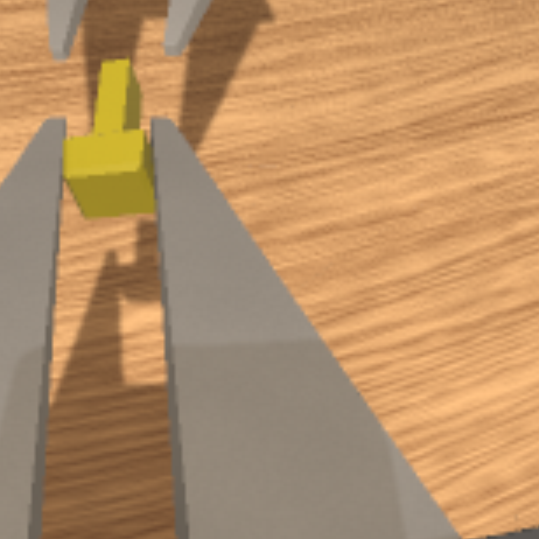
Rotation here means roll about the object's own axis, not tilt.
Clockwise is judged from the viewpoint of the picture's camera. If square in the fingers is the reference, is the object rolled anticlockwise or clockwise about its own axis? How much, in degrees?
16 deg anticlockwise

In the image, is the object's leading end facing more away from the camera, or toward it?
Away
